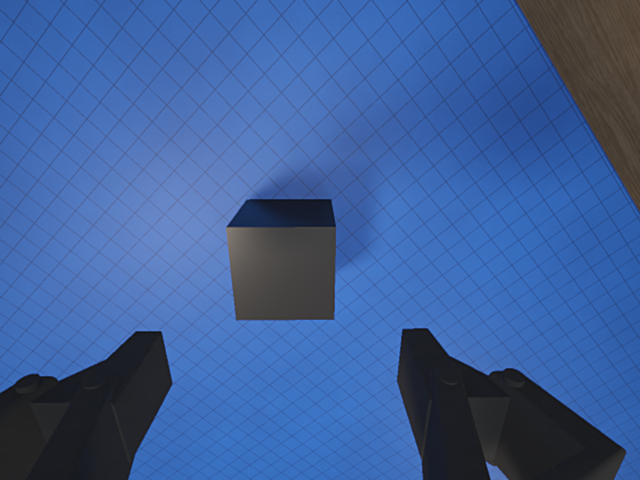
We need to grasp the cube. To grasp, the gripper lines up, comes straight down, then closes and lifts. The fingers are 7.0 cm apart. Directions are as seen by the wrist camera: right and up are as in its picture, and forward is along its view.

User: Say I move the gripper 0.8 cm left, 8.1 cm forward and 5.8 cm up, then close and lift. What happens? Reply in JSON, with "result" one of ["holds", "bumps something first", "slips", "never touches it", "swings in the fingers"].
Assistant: {"result": "holds"}

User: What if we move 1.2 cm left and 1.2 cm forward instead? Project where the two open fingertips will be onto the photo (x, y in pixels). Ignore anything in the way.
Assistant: (147, 346) and (354, 344)

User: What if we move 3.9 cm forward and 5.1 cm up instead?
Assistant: (209, 204) and (377, 203)

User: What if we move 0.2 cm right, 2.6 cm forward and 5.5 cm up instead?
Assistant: (202, 189) and (388, 188)

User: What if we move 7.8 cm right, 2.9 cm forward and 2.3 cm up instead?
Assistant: (404, 272) and (583, 271)

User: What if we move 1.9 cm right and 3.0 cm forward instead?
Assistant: (250, 332) and (429, 330)

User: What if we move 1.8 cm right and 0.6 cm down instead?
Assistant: (228, 379) and (459, 376)

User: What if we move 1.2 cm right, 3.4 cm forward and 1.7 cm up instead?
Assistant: (236, 287) and (410, 286)

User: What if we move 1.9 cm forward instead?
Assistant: (192, 339) and (386, 337)
